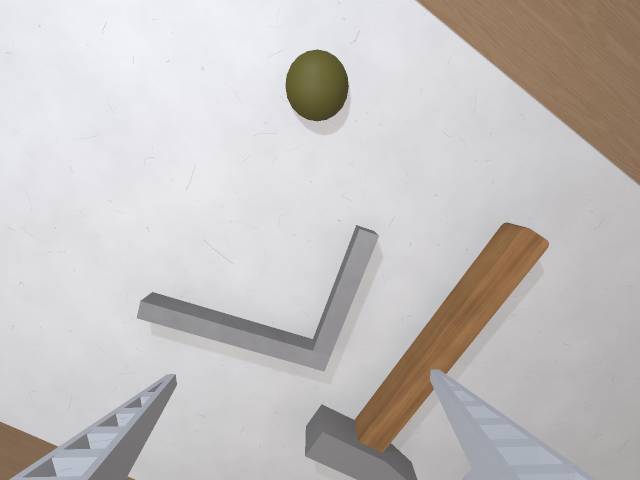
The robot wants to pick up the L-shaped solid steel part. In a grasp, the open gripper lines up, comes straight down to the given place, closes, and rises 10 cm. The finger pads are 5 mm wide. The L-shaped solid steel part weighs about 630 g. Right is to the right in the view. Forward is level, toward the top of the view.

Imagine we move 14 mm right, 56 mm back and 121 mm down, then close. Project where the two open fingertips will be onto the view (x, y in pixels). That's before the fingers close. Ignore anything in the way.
(265, 335) and (385, 333)

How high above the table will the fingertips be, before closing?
10 mm

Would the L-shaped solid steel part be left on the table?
Yes.

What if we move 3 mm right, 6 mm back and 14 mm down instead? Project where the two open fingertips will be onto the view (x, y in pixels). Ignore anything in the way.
(197, 369) and (423, 365)

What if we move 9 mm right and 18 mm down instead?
(212, 351) and (432, 348)
